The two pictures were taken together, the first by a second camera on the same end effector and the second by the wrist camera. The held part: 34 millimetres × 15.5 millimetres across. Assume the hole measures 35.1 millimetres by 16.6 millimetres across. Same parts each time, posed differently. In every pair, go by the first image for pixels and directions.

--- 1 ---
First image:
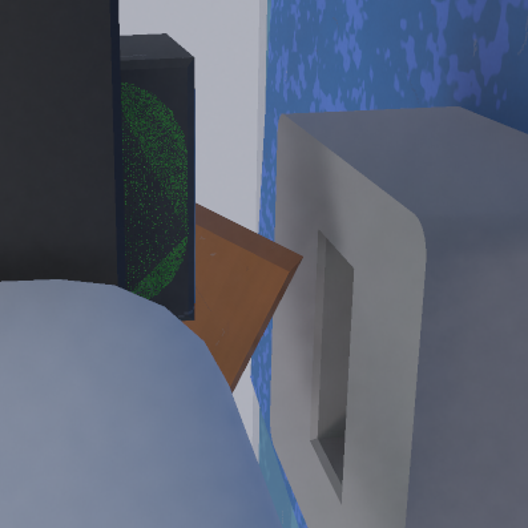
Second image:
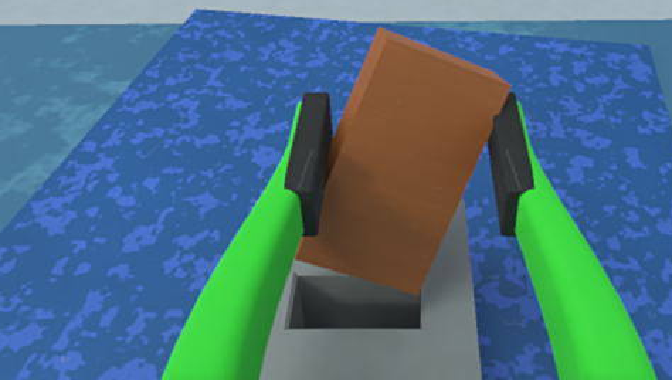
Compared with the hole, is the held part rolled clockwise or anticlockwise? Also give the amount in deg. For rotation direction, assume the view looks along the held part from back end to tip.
6° anticlockwise

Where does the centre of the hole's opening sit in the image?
(329,363)

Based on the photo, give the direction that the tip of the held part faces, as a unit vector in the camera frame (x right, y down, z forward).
[0.85, 0.45, -0.28]

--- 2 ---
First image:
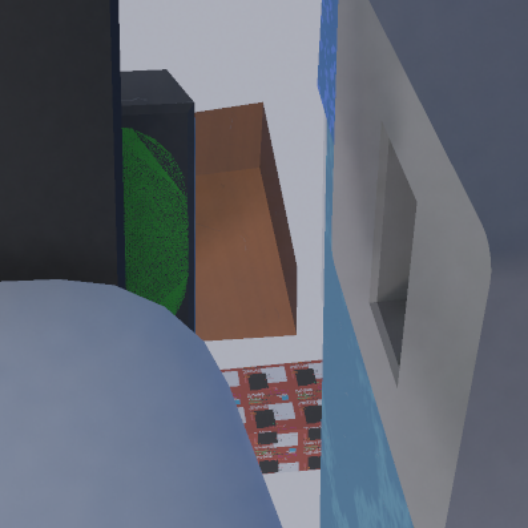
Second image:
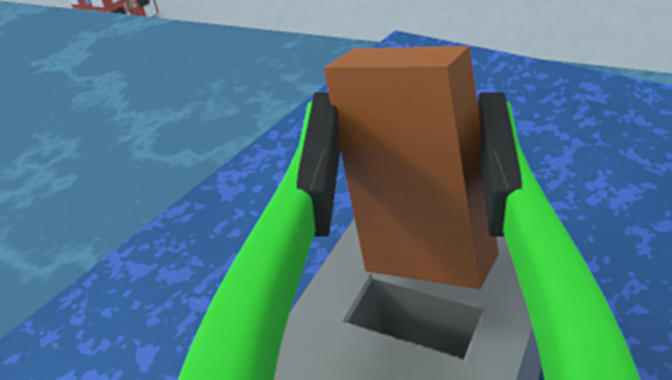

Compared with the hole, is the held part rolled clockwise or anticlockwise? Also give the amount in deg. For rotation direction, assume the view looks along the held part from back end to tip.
0°

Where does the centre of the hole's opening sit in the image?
(389,259)

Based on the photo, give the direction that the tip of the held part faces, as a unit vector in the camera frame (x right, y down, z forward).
[0.94, -0.10, -0.34]

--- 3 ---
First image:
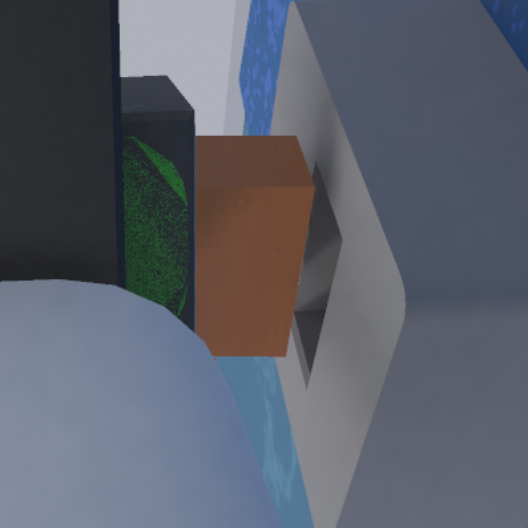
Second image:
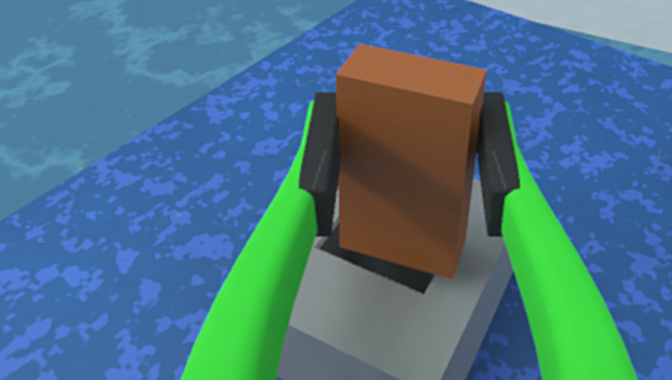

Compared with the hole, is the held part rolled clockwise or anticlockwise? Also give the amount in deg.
9° anticlockwise

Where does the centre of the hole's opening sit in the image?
(311,279)

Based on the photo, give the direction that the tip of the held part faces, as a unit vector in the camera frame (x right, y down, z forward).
[1.00, 0.01, -0.03]

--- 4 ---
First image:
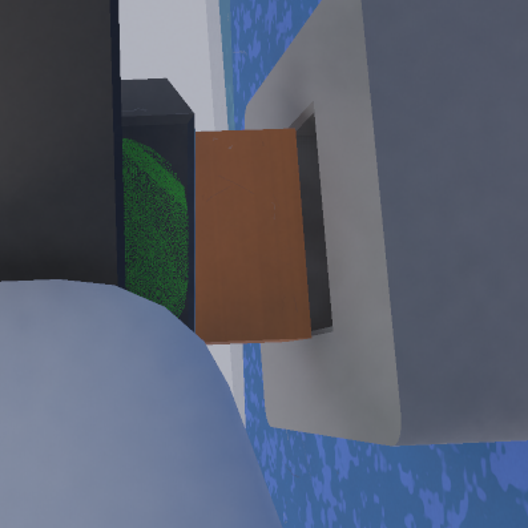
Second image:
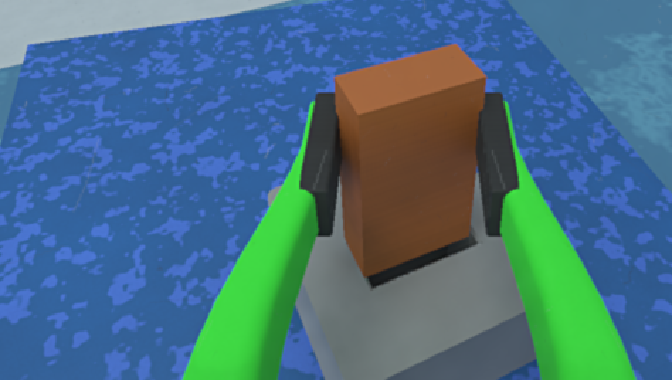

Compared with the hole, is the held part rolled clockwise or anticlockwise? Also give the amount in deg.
1° clockwise

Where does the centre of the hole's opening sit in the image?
(306,224)

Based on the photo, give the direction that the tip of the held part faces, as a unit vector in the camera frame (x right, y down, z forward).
[1.00, -0.04, 0.03]

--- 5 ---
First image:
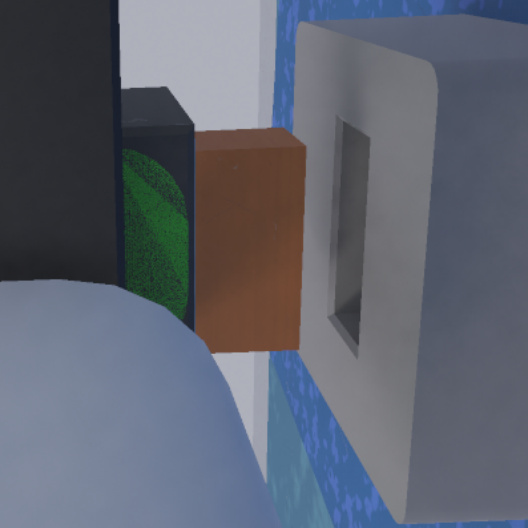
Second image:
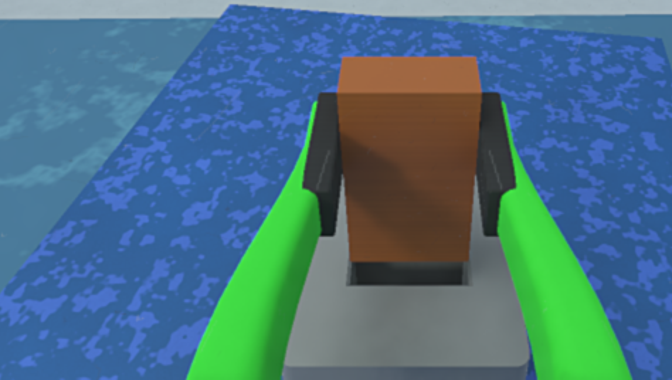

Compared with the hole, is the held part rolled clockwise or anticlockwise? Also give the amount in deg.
0°

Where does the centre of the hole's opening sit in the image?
(346,234)

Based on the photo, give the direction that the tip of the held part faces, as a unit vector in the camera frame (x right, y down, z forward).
[1.00, -0.04, -0.01]

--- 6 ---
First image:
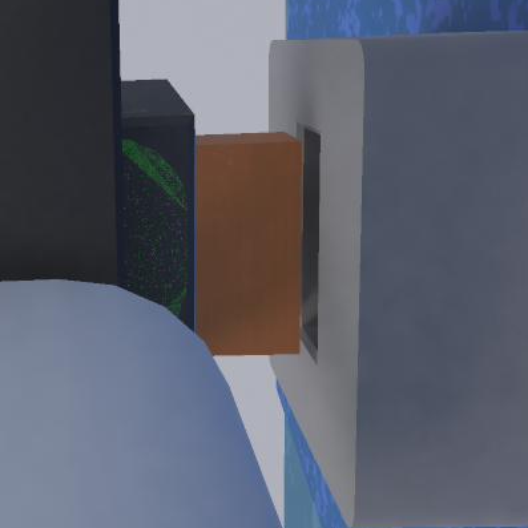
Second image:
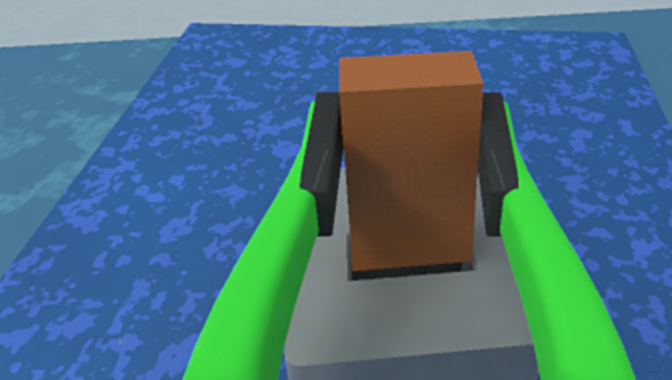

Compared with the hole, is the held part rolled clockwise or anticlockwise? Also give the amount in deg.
0°

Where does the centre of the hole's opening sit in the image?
(306,239)

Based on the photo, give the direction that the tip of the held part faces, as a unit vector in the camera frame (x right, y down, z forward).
[1.00, -0.03, -0.07]
